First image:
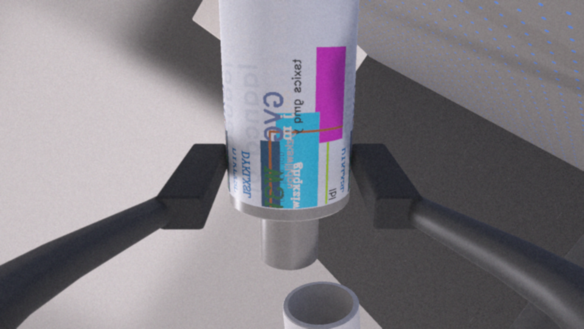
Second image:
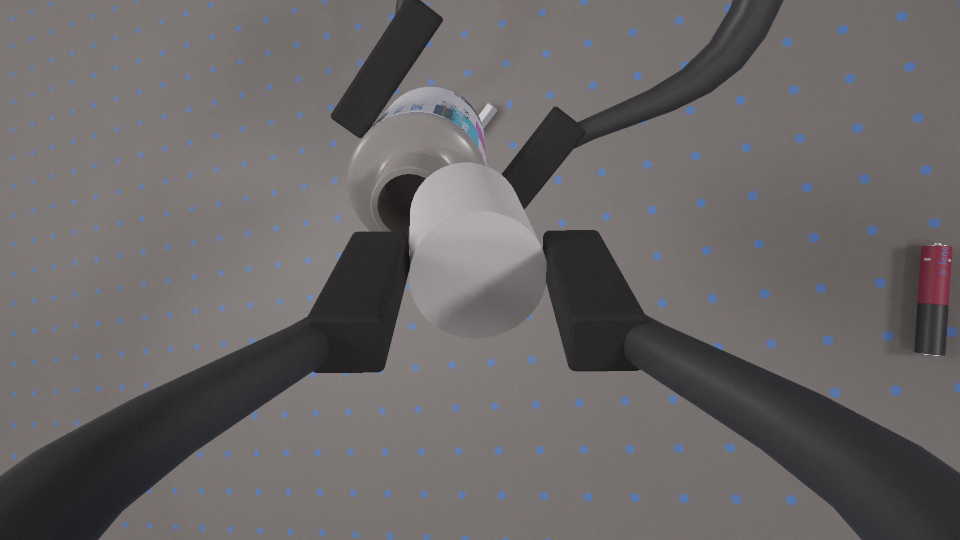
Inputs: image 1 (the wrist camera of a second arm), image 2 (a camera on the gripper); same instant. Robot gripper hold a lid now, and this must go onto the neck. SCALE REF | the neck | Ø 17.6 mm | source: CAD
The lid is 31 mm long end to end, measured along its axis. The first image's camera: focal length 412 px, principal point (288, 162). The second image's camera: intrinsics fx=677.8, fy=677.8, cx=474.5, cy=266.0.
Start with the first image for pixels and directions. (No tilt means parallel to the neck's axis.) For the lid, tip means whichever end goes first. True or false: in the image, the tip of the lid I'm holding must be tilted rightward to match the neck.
True
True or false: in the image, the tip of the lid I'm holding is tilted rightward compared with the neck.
False
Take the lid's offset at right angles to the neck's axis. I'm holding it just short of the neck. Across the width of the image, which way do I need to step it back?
To the left.
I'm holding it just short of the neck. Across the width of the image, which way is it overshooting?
To the right.
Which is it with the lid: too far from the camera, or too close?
Too close to the camera, 8 mm.
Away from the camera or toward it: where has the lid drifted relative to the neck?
Toward it
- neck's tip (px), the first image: (288, 255)
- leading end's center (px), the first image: (320, 302)
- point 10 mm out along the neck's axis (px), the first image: (288, 283)
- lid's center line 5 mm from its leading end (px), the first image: (321, 317)
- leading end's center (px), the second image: (465, 216)
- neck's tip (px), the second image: (410, 206)
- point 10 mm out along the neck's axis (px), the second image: (405, 219)
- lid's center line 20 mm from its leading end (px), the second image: (473, 252)
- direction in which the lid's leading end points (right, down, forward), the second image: [-0.08, -0.39, 0.92]
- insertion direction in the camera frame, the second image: [0.00, -0.35, 0.94]
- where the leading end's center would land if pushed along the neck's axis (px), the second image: (465, 201)
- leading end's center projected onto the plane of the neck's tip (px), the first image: (321, 269)
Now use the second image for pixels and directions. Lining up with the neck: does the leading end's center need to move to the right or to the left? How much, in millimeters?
12 mm left
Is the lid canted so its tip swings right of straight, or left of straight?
Left
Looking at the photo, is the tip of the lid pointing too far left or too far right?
It's pointing too far left.
